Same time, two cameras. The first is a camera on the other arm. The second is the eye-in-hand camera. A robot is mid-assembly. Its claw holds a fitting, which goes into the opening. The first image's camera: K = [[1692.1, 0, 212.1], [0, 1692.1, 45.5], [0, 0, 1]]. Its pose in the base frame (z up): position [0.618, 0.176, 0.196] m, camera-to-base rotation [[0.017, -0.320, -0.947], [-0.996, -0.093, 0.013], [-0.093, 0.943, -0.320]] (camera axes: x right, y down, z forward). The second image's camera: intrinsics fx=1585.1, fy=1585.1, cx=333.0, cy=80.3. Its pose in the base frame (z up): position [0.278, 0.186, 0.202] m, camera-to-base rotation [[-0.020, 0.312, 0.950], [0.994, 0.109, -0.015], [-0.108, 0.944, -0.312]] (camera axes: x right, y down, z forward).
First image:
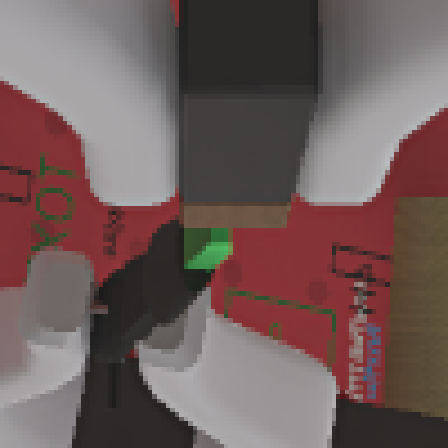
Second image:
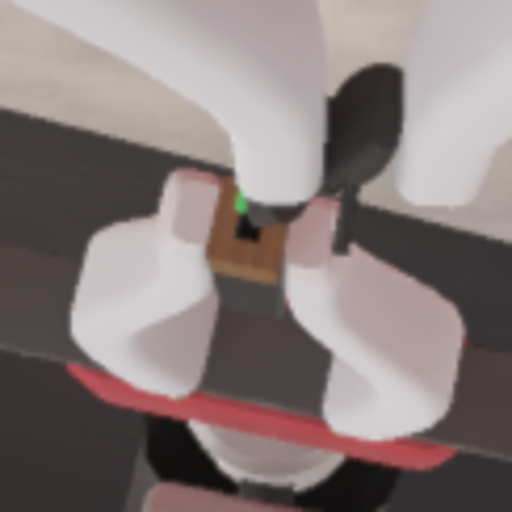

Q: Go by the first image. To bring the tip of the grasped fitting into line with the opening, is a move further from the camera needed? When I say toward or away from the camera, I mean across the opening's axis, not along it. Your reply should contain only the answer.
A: yes

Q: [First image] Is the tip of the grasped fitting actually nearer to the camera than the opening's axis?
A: yes

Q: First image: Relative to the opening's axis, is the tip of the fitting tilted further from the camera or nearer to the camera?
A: further

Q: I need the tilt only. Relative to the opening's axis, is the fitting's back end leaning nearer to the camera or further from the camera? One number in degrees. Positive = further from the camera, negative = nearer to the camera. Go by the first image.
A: -3

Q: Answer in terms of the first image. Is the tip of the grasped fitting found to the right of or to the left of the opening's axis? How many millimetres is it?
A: 0.6 mm left

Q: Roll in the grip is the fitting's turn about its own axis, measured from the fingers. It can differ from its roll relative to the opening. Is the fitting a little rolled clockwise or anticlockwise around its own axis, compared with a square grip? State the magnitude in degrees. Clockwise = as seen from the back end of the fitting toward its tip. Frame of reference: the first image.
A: 9° clockwise
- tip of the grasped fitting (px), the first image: (220, 229)
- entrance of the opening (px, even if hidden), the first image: (232, 170)
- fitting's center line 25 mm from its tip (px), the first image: (154, 284)
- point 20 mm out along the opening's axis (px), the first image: (226, 223)
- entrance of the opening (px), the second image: (249, 223)
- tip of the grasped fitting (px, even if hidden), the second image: (248, 195)
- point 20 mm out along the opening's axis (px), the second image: (244, 186)
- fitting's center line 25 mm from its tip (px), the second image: (307, 160)
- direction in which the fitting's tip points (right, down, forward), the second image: [-0.28, 0.21, 0.94]
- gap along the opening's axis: 19.2 mm
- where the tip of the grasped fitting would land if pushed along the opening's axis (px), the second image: (253, 231)
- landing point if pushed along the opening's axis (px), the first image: (225, 179)

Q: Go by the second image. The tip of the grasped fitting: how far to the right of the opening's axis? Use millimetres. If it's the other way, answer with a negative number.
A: 0.5
